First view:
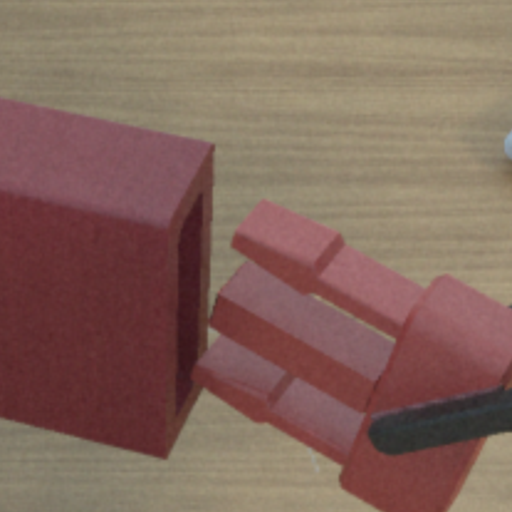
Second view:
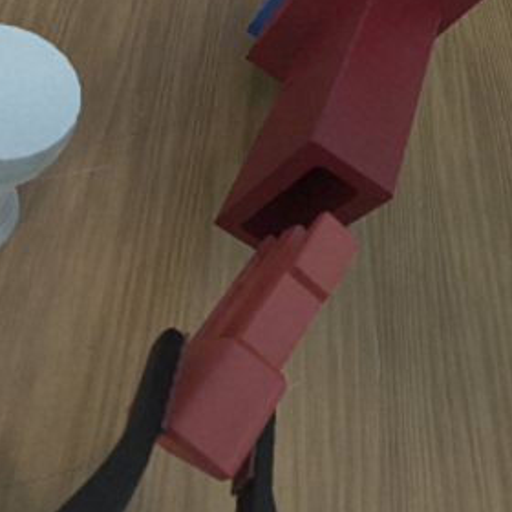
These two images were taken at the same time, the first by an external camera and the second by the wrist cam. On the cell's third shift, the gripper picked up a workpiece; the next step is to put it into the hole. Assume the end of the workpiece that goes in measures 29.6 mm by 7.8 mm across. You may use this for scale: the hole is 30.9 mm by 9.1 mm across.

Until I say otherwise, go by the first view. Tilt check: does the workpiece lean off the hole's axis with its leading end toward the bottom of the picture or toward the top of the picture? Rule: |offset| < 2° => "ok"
up

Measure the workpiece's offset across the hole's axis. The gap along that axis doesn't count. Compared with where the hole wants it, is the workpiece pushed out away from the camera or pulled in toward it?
Pushed out

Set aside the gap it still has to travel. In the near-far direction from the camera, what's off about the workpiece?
It's too far from the camera.

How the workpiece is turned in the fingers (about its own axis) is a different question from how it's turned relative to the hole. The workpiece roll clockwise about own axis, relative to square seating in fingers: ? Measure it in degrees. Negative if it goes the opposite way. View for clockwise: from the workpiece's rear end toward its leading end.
-1
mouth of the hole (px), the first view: (188, 308)
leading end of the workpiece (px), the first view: (225, 292)
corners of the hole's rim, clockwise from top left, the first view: (203, 185), (197, 377), (175, 422), (178, 230)
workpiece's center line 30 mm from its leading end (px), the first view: (426, 406)
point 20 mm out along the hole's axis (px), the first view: (338, 344)
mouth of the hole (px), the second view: (294, 211)
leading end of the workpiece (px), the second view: (309, 239)
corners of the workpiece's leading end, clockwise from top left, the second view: (265, 237), (326, 211), (361, 243), (294, 263)
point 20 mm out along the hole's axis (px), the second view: (254, 311)
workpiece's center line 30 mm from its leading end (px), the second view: (204, 393)
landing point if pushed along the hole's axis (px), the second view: (314, 224)
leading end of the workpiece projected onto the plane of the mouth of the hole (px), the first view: (200, 286)
